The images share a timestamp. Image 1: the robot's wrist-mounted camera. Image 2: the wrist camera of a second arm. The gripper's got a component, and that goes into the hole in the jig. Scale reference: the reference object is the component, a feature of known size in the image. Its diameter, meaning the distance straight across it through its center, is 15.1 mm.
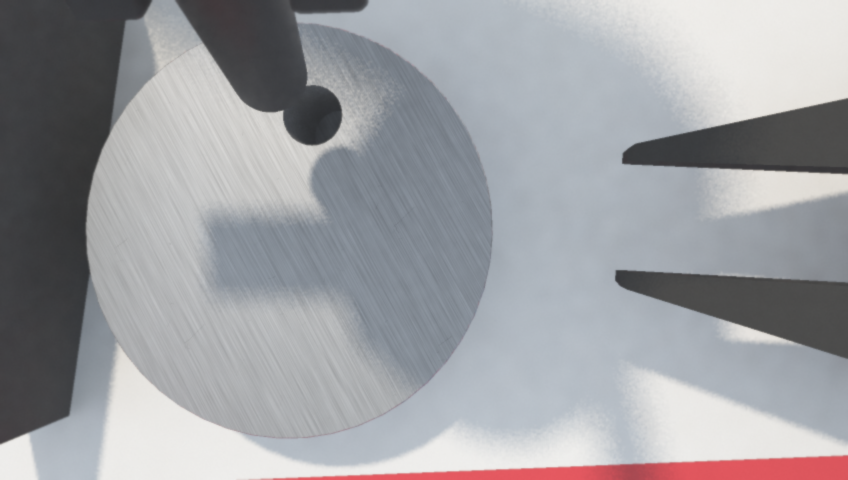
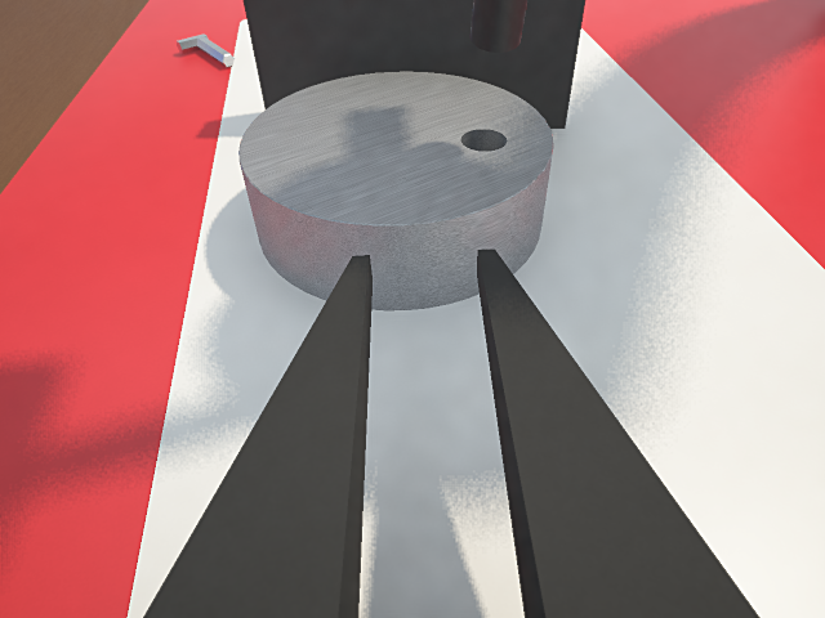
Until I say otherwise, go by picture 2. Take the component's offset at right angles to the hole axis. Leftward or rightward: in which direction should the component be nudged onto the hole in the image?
Leftward
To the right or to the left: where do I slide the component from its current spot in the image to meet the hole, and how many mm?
To the left, 1 mm
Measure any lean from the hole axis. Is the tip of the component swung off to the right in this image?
No.
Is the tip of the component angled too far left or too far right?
Too far left
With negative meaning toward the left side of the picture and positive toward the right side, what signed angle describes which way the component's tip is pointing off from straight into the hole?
-3.9°
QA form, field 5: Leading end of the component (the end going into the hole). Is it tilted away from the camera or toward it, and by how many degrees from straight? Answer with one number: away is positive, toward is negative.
11.5°
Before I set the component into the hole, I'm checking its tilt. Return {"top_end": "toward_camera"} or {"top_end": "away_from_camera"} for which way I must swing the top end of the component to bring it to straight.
{"top_end": "away_from_camera"}
